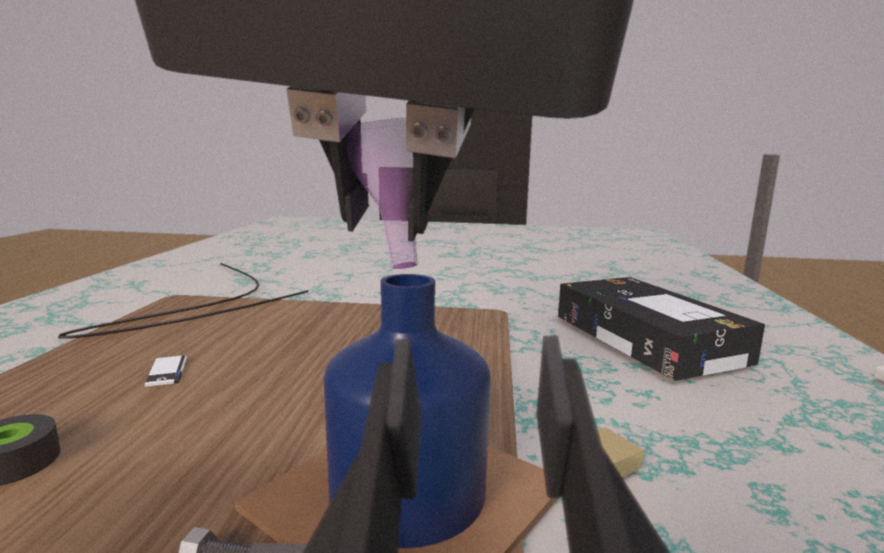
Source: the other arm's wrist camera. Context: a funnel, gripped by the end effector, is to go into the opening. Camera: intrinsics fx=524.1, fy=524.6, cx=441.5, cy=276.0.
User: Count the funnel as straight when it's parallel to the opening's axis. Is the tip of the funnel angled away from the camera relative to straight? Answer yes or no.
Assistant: no
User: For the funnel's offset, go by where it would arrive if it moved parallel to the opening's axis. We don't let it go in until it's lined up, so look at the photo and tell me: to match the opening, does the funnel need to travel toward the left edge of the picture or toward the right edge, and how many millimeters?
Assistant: Toward the right edge, 1.2 mm
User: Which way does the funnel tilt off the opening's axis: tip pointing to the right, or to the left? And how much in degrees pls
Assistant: 7.8 degrees right
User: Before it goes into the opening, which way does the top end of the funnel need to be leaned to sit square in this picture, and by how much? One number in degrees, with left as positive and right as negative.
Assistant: -7.8°
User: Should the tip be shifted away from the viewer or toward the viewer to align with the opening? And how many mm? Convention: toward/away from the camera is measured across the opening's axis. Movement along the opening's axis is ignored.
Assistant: 9.4 mm toward
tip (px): x=404, y=266
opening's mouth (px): x=407, y=280
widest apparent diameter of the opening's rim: 44 px
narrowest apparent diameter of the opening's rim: 11 px
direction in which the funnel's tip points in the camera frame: [0.12, 0.97, 0.21]
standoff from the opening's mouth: 3.5 mm
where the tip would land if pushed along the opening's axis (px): x=405, y=274
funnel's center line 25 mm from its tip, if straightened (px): x=404, y=204
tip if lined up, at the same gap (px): x=407, y=271
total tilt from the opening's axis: 8.2 degrees
